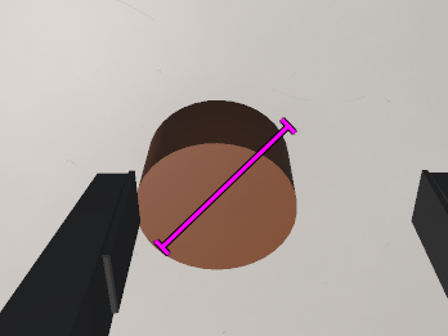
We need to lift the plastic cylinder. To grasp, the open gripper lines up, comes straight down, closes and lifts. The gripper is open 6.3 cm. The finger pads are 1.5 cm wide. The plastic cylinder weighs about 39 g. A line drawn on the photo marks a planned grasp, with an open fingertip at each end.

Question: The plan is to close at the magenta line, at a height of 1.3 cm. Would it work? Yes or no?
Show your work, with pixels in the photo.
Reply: Open fingertips: (162, 247) and (288, 126)
Way in: clear.
The fingers overlap it by 1.2 cm from their tips.
Width at the pads: 4.7 cm
Once gripped, the pads press on it head-on.
Weight: about 39 g
Center of mass: (217, 184), 0.2 cm horizontally from the middle of where it's gripped
The pads can hold that.
Answer: Yes
